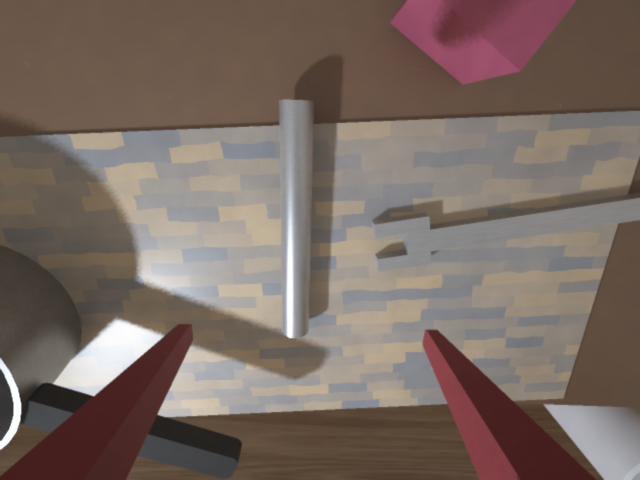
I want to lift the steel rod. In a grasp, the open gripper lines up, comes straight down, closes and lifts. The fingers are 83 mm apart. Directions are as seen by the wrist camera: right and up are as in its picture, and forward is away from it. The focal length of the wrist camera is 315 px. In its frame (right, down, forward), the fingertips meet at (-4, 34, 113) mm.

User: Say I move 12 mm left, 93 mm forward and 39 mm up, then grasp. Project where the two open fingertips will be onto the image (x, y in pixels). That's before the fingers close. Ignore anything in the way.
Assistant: (232, 229) and (359, 233)

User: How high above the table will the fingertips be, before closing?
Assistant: 10 mm

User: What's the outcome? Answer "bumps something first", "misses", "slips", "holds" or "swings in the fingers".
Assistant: holds

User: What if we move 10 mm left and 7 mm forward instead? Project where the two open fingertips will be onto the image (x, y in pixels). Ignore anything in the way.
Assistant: (172, 325) and (390, 330)

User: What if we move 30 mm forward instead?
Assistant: (219, 311) and (401, 316)

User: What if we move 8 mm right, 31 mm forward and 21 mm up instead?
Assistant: (237, 265) and (419, 270)

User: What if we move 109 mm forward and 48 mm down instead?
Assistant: (255, 354) and (373, 356)

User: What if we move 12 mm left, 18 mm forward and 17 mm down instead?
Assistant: (181, 360) and (382, 364)

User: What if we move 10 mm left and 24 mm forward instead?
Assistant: (192, 315) and (383, 319)

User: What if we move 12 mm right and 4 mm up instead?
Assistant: (227, 320) and (457, 325)

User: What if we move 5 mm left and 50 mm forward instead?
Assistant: (221, 303) and (382, 307)
